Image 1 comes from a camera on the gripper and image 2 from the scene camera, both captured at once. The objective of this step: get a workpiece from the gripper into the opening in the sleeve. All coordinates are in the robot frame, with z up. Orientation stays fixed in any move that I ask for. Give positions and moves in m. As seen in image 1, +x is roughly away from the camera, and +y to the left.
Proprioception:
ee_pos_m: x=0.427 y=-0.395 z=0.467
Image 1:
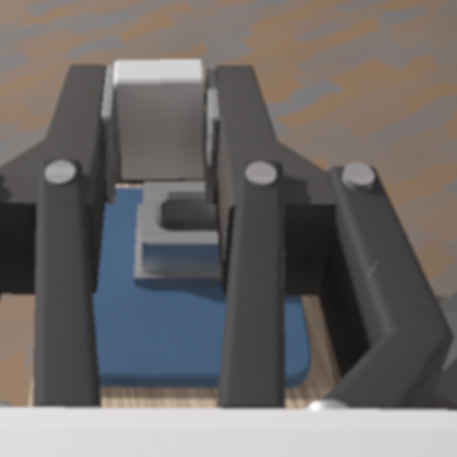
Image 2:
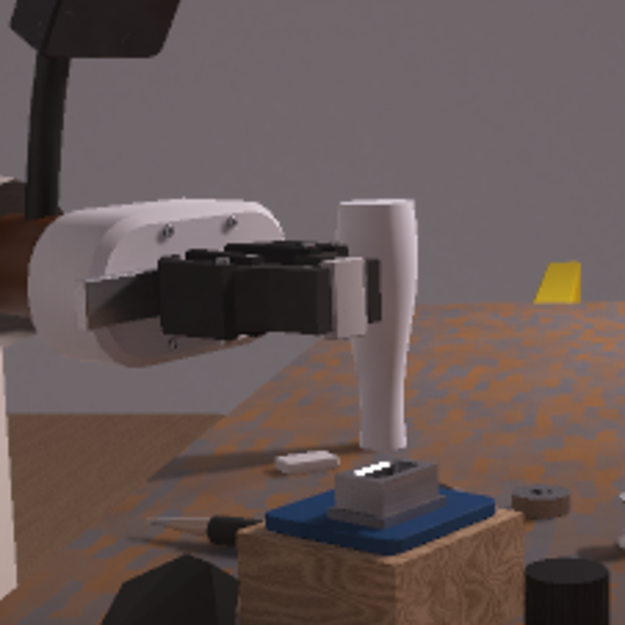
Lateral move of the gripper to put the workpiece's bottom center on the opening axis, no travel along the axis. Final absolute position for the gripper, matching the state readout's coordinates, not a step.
x=0.451 y=-0.404 z=0.467
